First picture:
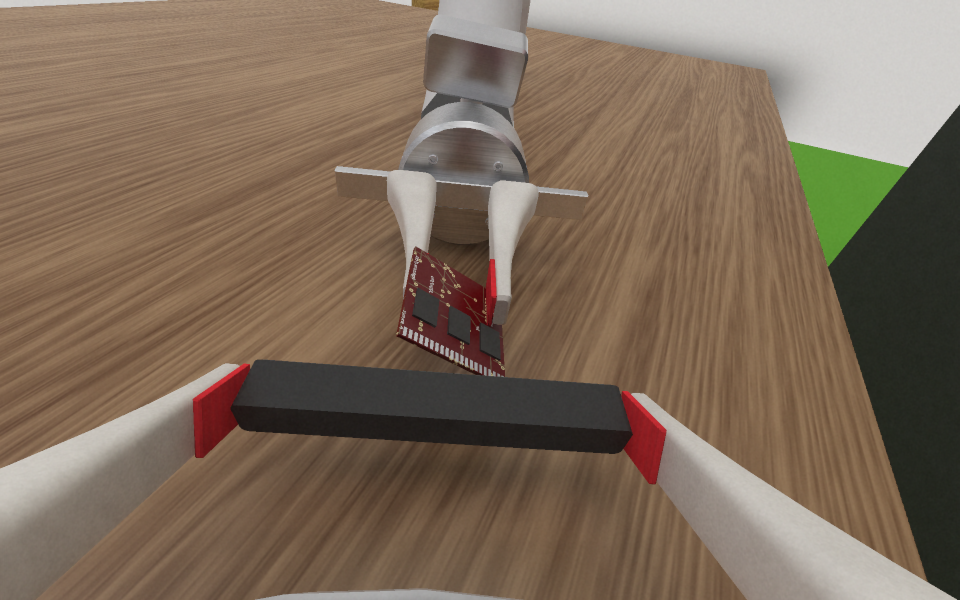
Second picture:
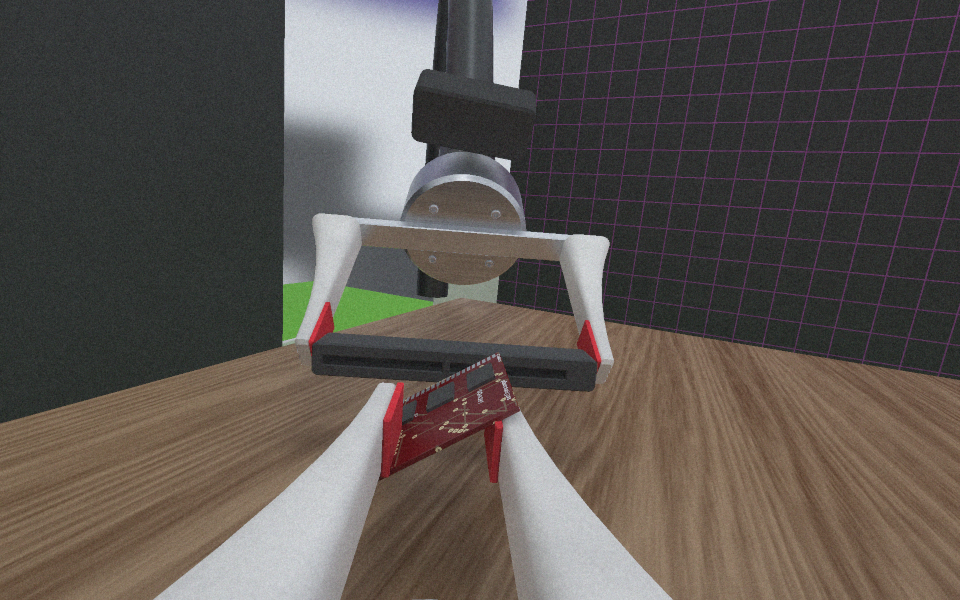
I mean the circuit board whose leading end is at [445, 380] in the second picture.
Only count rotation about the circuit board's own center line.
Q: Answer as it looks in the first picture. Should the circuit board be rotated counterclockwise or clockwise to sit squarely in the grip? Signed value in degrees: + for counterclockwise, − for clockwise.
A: 32
